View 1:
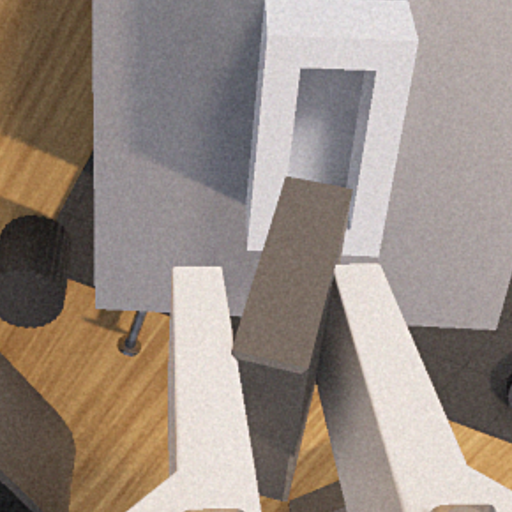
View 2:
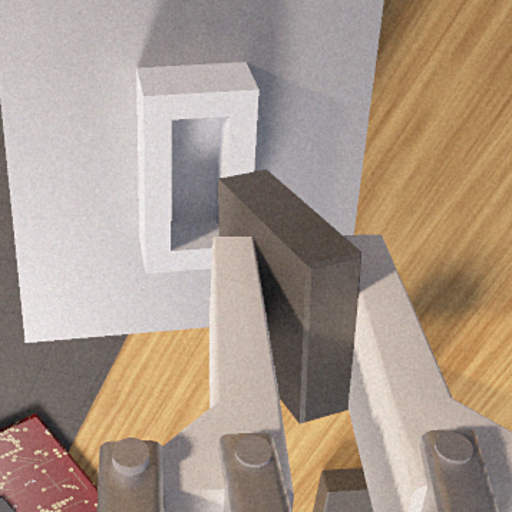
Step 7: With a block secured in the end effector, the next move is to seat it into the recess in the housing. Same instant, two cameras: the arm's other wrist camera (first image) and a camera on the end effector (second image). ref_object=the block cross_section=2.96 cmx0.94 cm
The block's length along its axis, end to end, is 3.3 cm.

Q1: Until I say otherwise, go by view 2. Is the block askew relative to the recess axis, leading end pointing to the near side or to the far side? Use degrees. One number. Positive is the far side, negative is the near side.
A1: 3
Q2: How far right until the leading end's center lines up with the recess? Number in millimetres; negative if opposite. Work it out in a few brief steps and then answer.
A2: Leading end at (240, 245), recess at (199, 186)
Gap along the axis ≈ 23.3 mm
Pushed straight in, it lands at (218, 178)
Its miss has a component of 20.7 px right
Scale that way ≈ 4.89 px/mm
Offset = 20.7 / 4.89 = 4.2 mm
So: -4.2
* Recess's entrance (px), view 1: (326, 153)
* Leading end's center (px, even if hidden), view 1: (309, 252)
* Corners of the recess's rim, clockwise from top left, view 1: (300, 67), (376, 70), (350, 230), (281, 227)
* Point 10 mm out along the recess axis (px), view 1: (331, 190)
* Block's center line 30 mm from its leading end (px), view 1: (265, 413)
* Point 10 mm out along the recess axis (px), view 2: (207, 213)
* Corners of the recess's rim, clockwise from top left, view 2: (171, 119), (230, 116), (224, 247), (170, 251)
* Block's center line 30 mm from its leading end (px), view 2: (321, 331)
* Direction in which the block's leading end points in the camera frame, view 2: [-0.35, -0.39, 0.85]
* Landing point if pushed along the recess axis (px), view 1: (301, 160)
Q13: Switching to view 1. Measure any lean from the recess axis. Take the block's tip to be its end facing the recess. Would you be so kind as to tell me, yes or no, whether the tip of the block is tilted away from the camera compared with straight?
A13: No
